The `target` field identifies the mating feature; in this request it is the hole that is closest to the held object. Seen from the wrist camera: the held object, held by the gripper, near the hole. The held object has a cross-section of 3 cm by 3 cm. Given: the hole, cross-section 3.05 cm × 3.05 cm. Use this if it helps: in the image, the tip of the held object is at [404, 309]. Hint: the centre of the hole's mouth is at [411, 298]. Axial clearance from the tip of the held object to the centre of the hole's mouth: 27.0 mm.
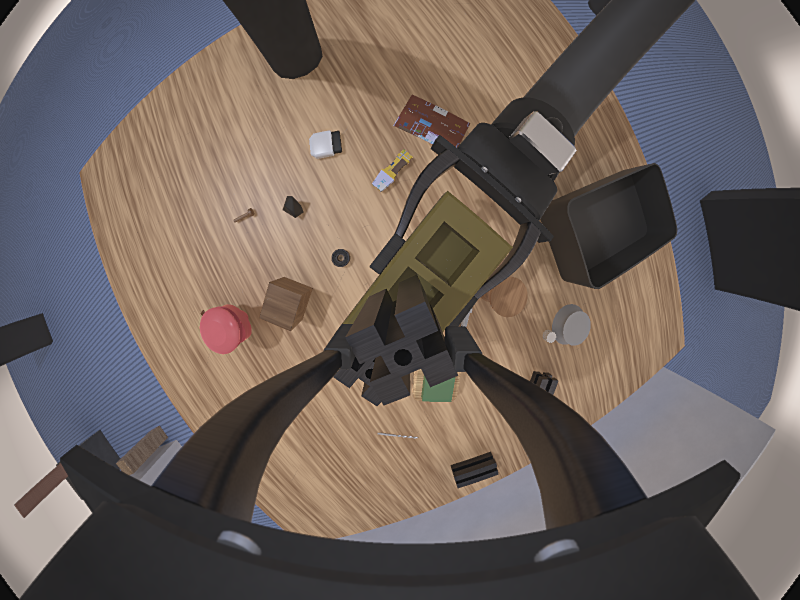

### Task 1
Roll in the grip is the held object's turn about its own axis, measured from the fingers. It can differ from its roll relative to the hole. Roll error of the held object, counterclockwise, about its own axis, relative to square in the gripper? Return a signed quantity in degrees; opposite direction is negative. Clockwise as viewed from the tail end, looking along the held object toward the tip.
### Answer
26.2
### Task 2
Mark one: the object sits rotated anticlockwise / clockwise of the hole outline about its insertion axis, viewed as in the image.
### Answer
clockwise
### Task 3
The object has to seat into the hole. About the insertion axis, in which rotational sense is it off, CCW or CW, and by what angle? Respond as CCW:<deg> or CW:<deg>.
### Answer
CW:26.8
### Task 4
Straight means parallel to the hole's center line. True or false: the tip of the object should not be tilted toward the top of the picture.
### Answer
False
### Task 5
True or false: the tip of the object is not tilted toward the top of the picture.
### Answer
True
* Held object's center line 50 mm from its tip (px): [403, 338]
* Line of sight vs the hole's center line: 13.7 degrees
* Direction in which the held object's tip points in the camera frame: [0.02, -0.21, 0.98]
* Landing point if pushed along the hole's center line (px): [403, 298]
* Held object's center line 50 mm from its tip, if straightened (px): [404, 341]
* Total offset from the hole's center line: 5.4 mm
